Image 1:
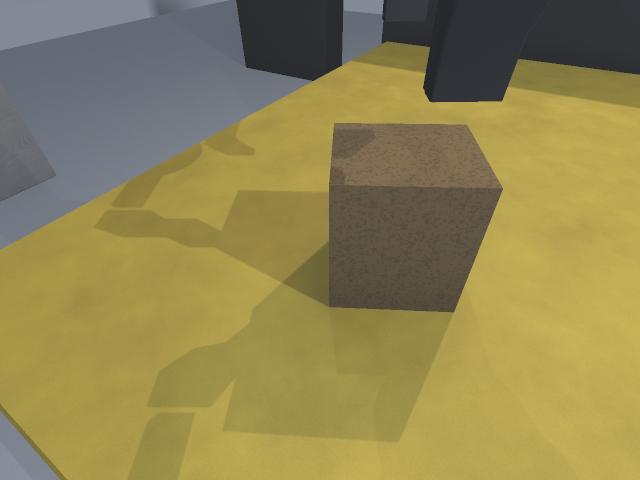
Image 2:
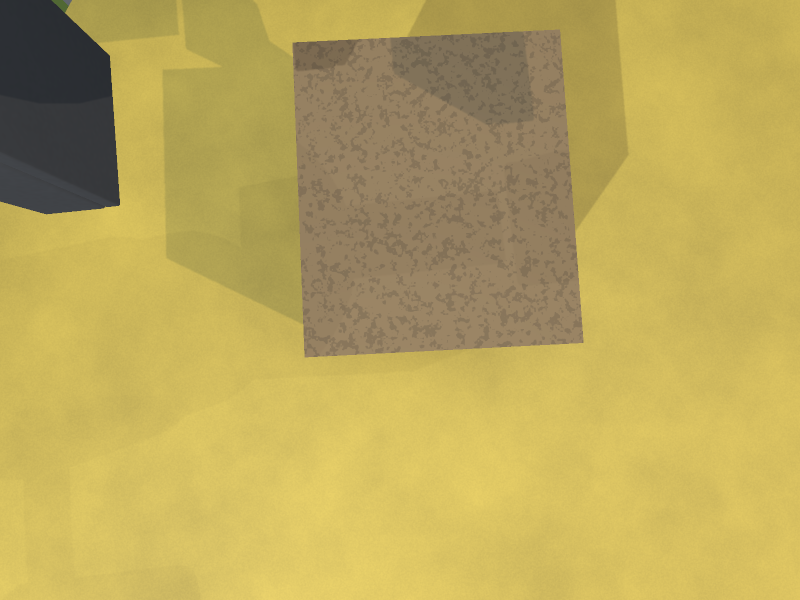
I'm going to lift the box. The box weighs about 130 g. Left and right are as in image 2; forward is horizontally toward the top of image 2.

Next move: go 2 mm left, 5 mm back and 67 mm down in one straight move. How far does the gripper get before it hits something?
All the way
